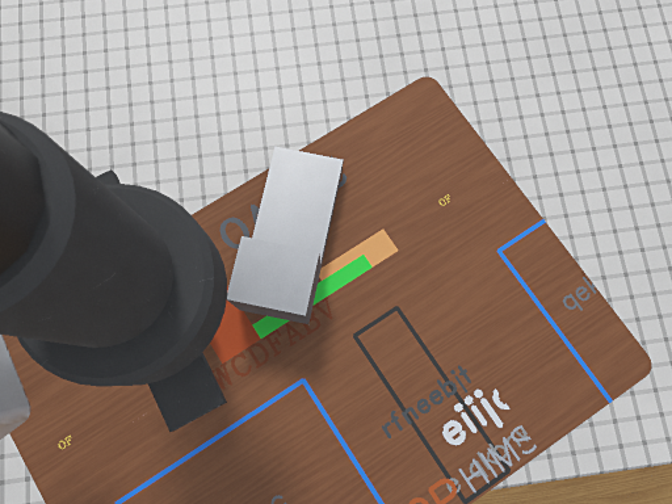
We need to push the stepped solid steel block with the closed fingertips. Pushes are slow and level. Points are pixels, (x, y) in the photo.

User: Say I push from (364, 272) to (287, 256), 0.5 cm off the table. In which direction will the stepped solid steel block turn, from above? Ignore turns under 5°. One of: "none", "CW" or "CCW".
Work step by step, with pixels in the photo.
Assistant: In the photo, it goes mostly left.
The center of mass is at (285, 251). Projected to the push's height, it's at (287, 255).
The push's line passes through the center of mass.
Pushing left, through the center of mass, slides it with almost no turn.
Answer: none
